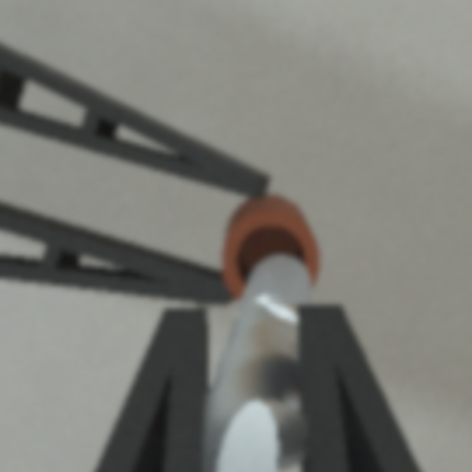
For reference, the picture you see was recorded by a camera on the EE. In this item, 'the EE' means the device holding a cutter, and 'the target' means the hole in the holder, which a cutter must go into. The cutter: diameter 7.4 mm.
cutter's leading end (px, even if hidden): (280, 287)
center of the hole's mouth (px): (270, 260)
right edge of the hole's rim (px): (305, 260)
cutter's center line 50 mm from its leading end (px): (268, 352)
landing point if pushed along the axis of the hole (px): (278, 274)

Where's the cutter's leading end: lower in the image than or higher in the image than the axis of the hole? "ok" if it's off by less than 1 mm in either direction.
lower

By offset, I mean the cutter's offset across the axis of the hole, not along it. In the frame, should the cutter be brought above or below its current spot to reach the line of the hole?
Above

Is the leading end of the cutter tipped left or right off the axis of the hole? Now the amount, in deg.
right, 2.4°
